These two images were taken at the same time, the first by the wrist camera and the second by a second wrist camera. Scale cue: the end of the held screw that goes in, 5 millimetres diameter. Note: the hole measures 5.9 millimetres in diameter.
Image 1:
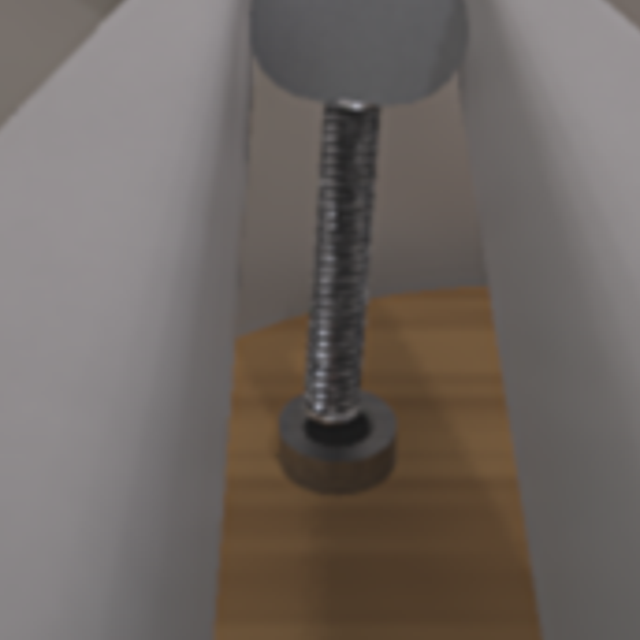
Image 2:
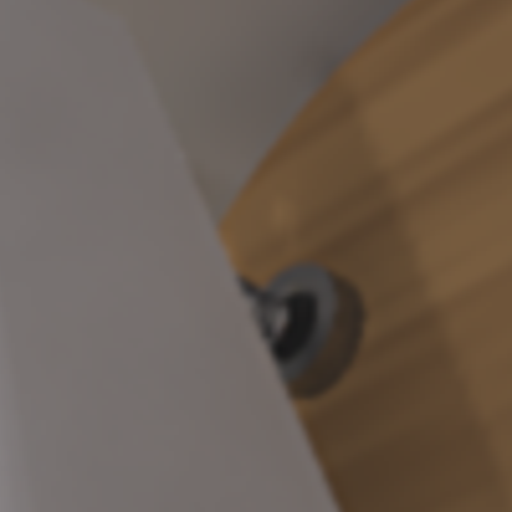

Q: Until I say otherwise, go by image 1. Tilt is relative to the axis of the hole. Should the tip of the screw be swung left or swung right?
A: It should be swung right.

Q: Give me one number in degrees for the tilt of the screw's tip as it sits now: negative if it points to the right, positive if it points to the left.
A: +3.5°

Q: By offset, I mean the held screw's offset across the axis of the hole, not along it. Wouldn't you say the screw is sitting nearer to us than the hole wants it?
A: Yes

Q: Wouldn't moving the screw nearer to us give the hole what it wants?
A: No
